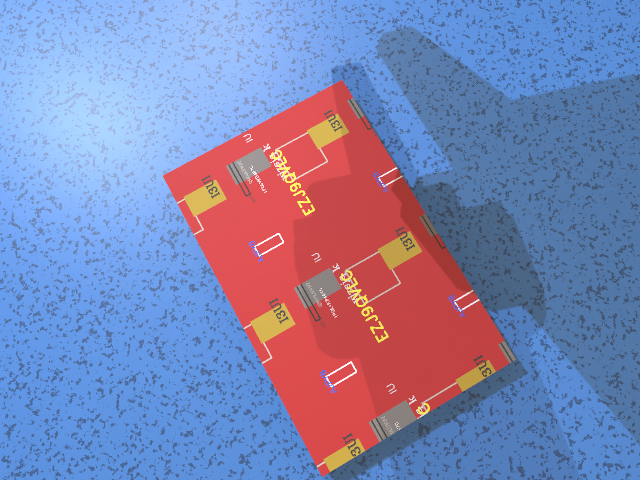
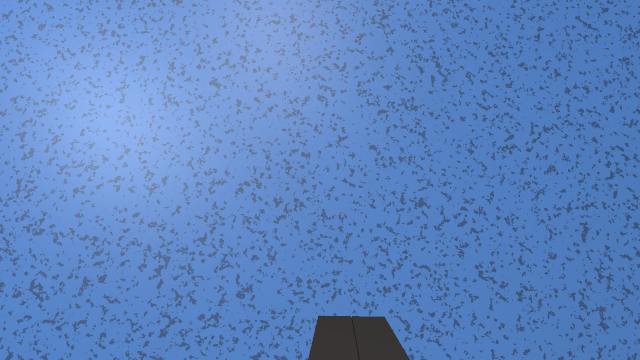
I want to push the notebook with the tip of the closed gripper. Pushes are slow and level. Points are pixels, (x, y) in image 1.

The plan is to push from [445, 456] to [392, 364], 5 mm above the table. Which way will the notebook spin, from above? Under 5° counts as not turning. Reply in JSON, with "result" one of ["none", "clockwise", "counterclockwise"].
{"result": "none"}
